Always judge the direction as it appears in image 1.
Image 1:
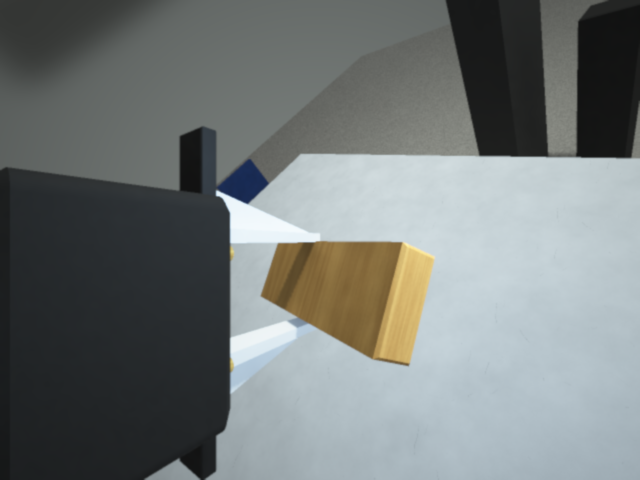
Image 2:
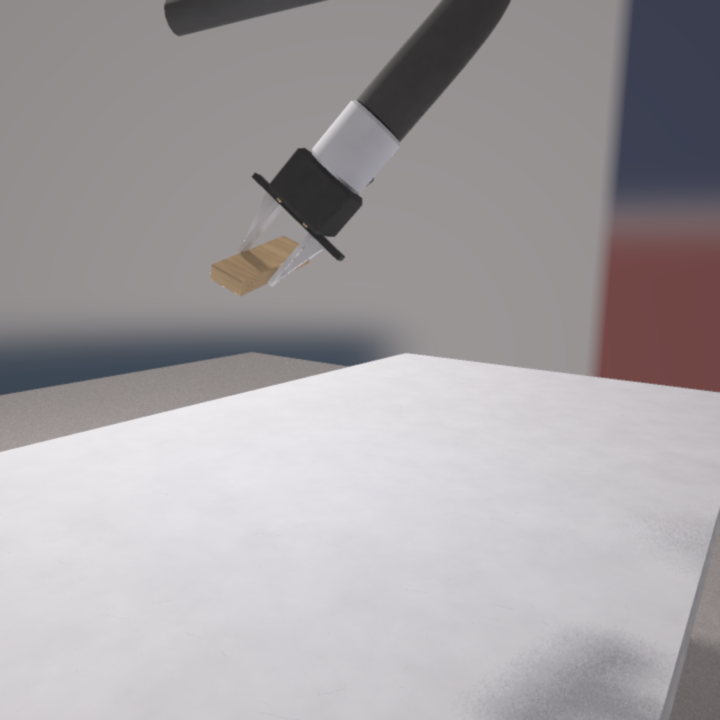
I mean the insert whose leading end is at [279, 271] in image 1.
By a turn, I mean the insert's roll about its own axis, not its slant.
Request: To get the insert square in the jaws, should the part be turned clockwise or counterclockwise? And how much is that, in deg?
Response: Counterclockwise, 19°
